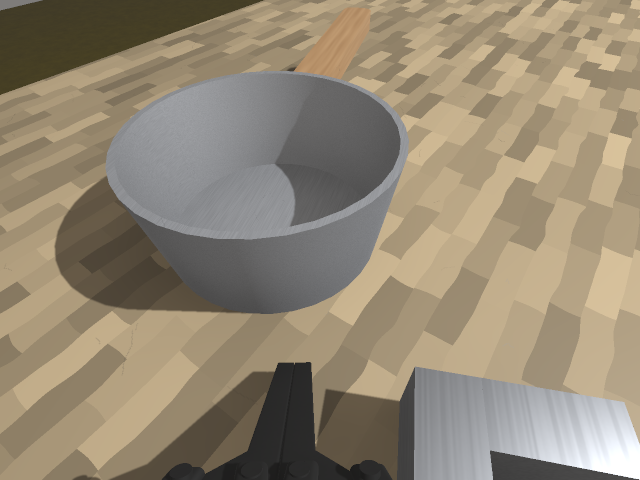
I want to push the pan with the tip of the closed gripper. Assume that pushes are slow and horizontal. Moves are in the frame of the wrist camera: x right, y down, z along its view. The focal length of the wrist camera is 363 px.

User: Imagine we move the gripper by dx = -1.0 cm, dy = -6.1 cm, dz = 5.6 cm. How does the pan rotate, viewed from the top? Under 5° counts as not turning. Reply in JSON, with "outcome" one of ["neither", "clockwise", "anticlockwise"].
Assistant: {"outcome": "neither"}

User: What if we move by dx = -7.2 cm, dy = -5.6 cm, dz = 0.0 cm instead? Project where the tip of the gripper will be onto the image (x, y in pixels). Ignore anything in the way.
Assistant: [105, 238]
